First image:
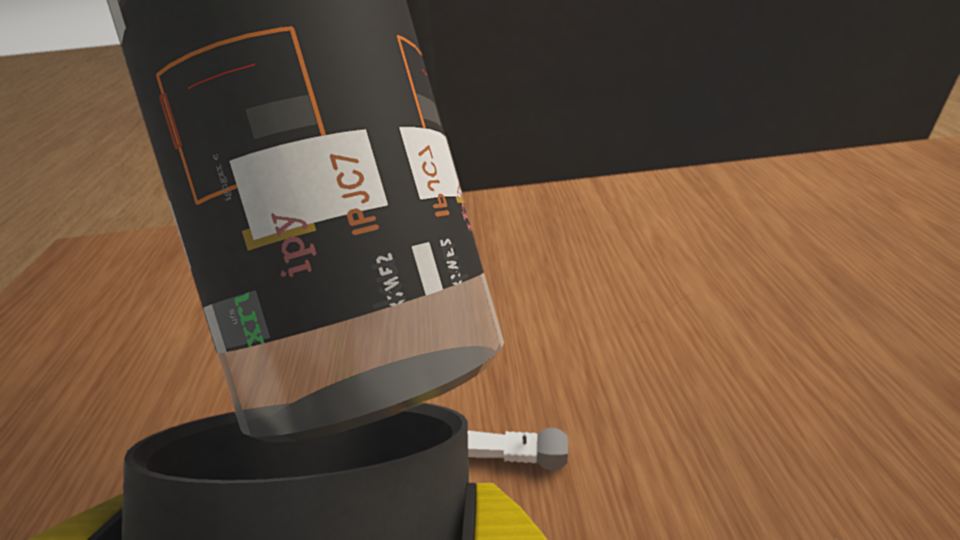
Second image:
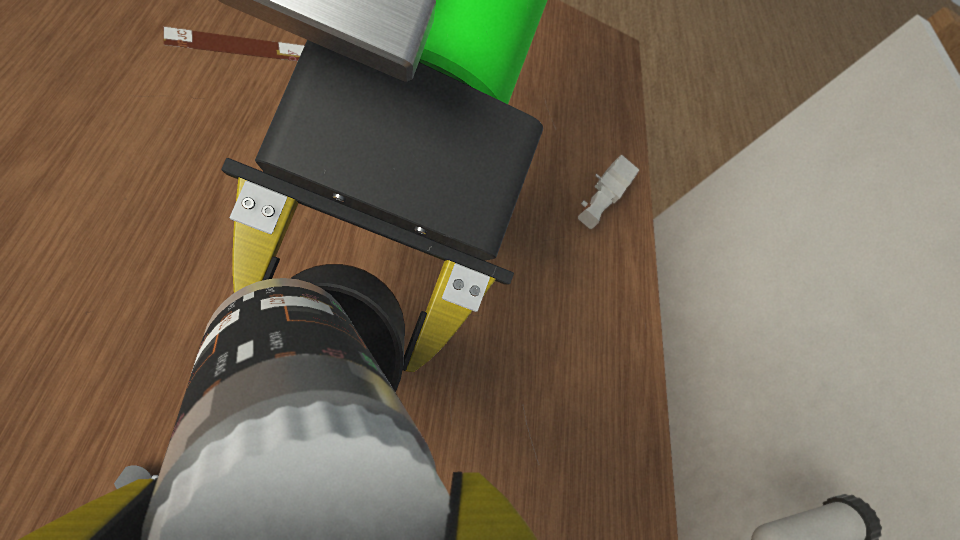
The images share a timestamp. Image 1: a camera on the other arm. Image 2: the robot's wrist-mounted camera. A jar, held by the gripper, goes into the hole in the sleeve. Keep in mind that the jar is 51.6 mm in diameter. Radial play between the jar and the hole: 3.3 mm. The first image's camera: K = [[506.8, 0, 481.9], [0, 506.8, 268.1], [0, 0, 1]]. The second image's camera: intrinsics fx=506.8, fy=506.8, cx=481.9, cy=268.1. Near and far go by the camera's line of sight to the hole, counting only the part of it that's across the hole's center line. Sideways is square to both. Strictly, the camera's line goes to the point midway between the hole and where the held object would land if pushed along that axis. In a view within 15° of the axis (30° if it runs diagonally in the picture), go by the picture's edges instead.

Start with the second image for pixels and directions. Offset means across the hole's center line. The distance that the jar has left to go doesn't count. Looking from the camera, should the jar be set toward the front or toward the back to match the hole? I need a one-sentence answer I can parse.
It should be set toward the back.

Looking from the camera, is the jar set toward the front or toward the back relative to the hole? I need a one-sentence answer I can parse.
It is set toward the front.

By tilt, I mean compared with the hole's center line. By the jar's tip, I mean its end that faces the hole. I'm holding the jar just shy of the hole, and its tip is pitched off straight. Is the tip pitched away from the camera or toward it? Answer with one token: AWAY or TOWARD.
AWAY

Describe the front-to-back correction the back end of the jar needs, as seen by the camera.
Leaning away from the camera

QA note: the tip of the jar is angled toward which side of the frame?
Left

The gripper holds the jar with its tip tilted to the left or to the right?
The tip is tilted to the left.

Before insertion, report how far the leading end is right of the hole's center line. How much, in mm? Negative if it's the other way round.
-16
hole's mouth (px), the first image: x=313, y=428
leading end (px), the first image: x=381, y=386
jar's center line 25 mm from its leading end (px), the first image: x=345, y=265
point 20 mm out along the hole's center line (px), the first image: x=313, y=331
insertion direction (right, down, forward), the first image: [0.02, 1.00, -0.07]
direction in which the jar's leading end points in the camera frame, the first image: [0.28, 0.96, 0.04]
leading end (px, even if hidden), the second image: x=281, y=344
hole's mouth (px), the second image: x=321, y=361
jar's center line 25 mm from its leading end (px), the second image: x=284, y=368
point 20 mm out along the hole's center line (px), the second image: x=311, y=382
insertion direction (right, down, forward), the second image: [-0.13, -0.19, 0.97]
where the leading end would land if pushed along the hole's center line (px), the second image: x=287, y=336
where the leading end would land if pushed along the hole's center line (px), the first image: x=382, y=433

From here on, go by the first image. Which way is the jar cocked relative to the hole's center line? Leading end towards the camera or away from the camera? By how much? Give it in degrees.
2° away

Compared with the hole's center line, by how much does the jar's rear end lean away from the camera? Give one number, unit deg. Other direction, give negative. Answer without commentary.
-2
